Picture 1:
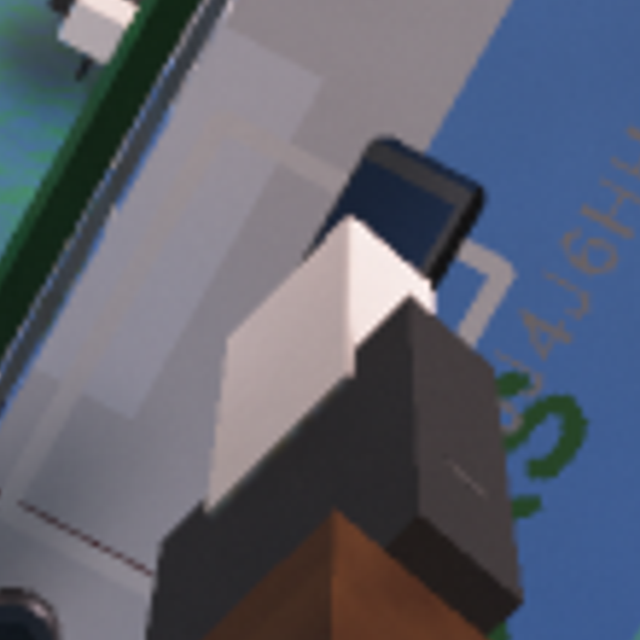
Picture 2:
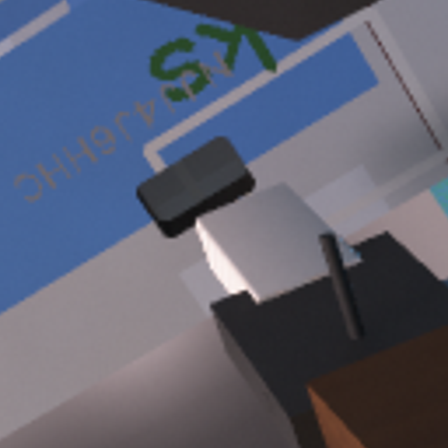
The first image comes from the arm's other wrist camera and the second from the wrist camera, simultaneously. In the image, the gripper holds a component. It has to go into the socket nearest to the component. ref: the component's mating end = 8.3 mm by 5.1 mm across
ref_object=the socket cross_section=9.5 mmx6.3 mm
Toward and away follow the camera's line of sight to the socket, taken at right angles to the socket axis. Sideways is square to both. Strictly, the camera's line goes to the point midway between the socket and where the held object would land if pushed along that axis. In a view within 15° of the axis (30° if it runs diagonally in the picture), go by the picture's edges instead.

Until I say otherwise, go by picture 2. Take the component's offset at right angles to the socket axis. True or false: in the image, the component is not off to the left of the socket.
True
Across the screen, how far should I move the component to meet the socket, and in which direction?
2.9 mm to the left
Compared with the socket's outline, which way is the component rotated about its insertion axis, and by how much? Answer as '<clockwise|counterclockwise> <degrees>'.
clockwise 13.1
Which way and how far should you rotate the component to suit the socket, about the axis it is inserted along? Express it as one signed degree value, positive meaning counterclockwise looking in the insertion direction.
+13.1°
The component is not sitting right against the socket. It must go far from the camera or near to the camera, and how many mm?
Near to the camera, by 1.6 mm.
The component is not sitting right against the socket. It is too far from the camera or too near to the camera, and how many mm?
Too far from the camera, by 1.6 mm.
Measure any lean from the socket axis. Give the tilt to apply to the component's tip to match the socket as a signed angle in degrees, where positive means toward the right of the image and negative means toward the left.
+7.3°
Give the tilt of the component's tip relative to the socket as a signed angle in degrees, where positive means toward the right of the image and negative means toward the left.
-7.3°
